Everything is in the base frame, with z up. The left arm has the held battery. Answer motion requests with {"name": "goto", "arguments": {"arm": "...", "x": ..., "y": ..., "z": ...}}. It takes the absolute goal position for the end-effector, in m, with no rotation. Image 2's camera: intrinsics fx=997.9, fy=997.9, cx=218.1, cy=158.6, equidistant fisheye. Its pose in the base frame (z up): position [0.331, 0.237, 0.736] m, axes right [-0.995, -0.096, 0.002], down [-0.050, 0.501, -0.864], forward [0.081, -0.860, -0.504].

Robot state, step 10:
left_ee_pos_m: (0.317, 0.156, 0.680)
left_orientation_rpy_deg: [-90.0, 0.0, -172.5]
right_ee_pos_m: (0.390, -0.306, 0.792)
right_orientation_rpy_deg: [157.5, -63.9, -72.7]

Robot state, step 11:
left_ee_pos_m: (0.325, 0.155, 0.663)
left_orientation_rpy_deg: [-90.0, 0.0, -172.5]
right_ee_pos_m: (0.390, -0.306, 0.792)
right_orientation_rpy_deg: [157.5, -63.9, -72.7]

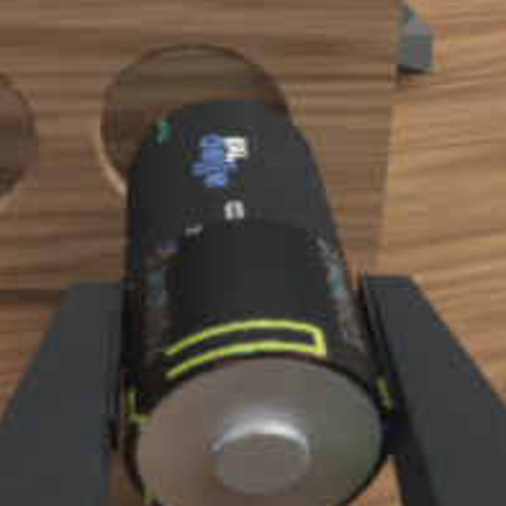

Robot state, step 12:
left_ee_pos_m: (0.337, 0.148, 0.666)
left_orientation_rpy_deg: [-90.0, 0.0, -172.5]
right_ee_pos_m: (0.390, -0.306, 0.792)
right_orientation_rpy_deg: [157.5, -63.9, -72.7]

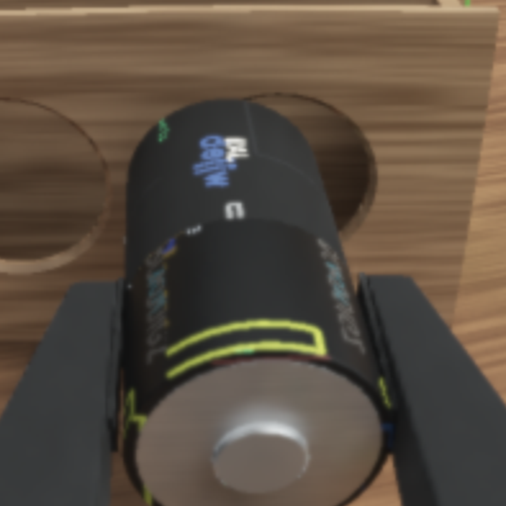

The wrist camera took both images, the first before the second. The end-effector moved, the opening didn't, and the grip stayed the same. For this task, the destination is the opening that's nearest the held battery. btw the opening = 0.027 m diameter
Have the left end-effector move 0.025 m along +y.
{"name": "goto", "arguments": {"arm": "left", "x": 0.337, "y": 0.173, "z": 0.666}}
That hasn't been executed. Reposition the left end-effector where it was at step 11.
{"name": "goto", "arguments": {"arm": "left", "x": 0.325, "y": 0.155, "z": 0.663}}
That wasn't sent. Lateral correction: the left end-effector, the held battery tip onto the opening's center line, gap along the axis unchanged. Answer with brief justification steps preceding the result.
Now at (0.337, 0.148, 0.666)
Move by (-0.007, -0.001, -0.002)
x: 0.337 - 0.007 = 0.330
y: 0.148 - 0.001 = 0.147
z: 0.666 - 0.002 = 0.664
Final answer: {"name": "goto", "arguments": {"arm": "left", "x": 0.330, "y": 0.147, "z": 0.664}}
